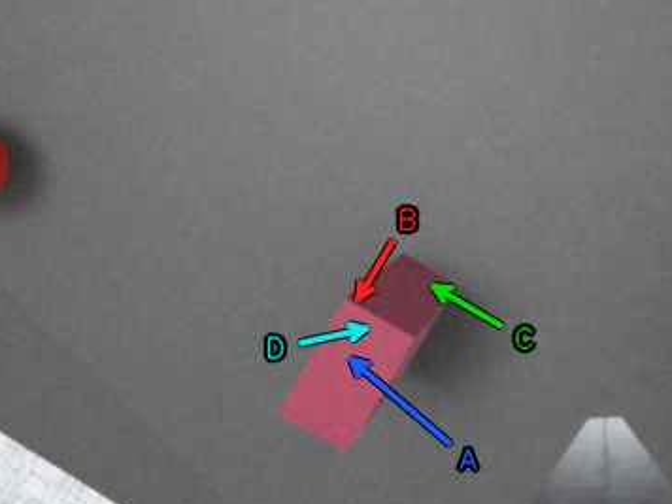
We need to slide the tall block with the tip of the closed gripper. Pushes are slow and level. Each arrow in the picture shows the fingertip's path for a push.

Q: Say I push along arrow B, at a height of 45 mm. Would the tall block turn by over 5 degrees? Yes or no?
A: Yes
